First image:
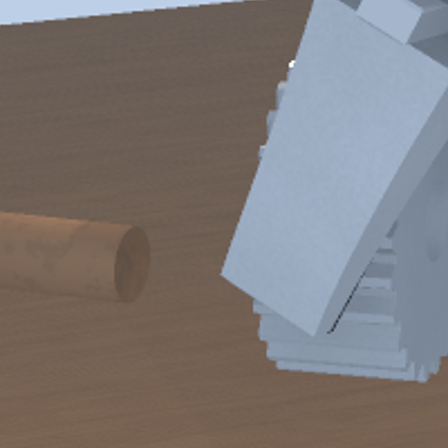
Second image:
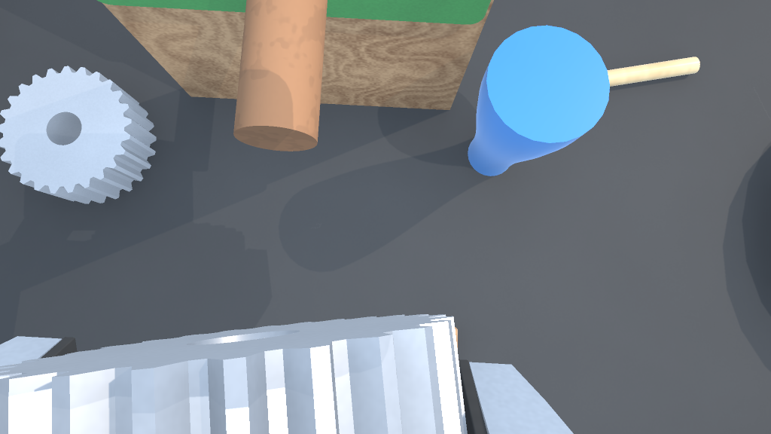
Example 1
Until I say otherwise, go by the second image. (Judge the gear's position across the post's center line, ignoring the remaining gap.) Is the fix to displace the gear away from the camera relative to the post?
Yes
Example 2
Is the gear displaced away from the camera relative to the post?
No
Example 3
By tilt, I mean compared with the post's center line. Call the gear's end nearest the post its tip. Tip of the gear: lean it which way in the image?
Right
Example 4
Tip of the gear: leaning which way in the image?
Left
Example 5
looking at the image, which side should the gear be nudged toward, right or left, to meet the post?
right
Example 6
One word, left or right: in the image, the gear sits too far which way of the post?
left
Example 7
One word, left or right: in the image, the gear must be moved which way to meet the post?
right
